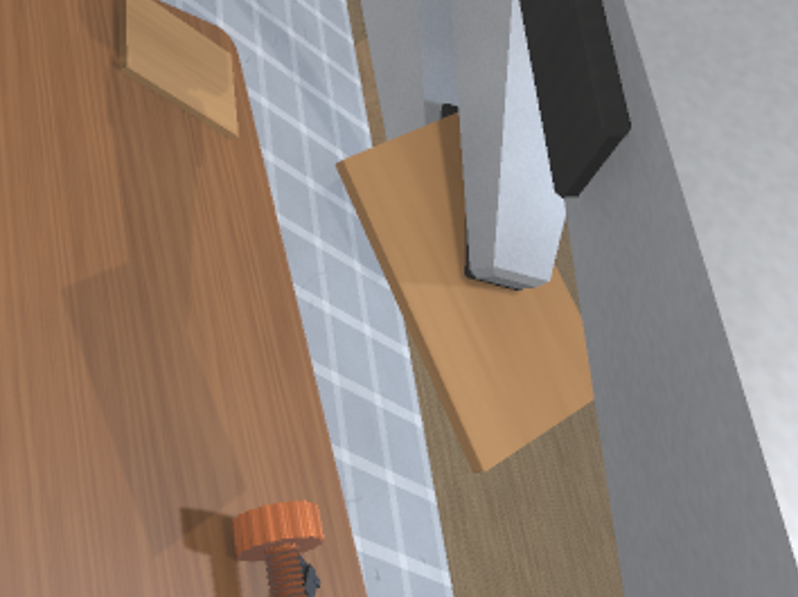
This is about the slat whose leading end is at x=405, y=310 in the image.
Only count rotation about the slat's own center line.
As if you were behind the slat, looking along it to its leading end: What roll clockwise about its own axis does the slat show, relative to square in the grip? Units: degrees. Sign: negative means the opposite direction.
7.9
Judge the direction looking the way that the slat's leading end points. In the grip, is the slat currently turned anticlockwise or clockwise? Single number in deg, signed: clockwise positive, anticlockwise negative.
7.9
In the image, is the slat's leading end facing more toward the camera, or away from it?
toward
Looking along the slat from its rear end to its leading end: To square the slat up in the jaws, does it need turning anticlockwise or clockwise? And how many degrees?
7.9° anticlockwise
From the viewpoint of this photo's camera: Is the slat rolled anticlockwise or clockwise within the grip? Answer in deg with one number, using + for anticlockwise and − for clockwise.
7.9
